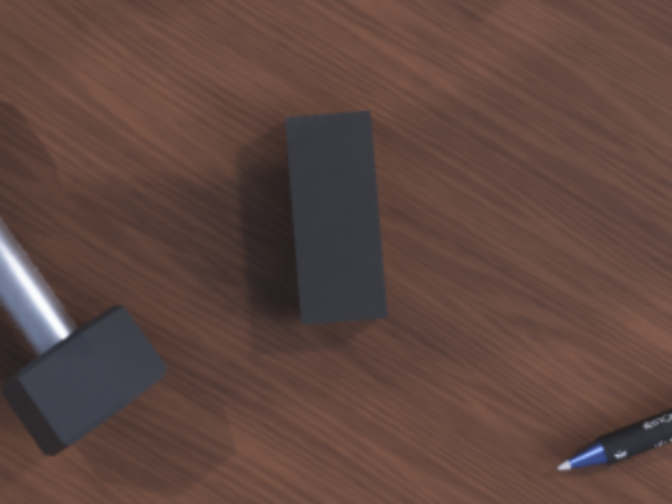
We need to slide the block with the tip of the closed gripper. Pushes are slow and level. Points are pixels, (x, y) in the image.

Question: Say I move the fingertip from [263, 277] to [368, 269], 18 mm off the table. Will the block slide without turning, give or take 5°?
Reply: No.
